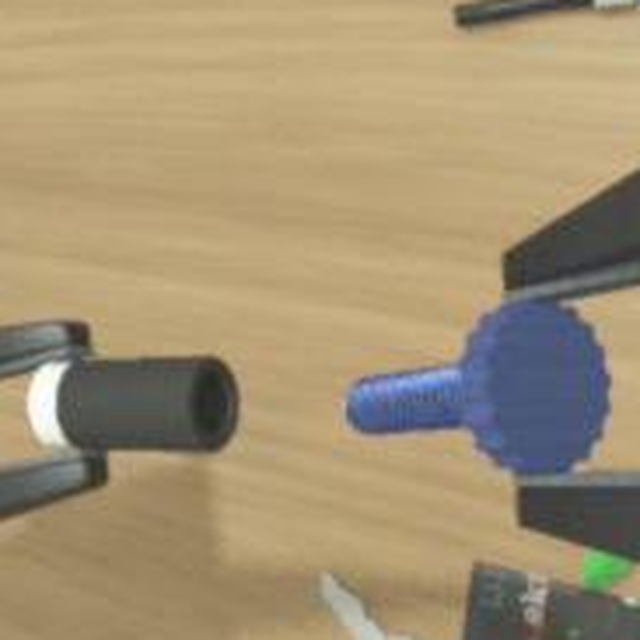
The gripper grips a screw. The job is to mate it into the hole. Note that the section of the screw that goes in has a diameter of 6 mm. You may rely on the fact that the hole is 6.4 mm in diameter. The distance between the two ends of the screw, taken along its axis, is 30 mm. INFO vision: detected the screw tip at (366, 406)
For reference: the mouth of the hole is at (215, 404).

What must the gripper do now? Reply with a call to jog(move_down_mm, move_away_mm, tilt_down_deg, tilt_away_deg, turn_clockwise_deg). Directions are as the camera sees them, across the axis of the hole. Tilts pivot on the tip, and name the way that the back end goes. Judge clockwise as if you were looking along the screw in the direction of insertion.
jog(-0.2, -3.9, 3, 30, 0)
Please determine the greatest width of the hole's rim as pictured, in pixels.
59 px
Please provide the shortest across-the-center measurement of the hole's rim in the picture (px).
33 px
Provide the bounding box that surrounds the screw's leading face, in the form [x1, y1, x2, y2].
[343, 378, 389, 435]
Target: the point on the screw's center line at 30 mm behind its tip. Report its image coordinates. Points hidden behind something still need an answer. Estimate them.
(548, 385)
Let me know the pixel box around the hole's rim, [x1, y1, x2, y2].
[198, 375, 231, 433]
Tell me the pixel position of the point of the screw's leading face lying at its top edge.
(365, 378)
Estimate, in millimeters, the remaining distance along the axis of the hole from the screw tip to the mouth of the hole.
17 mm
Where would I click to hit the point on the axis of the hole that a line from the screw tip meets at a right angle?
(349, 404)
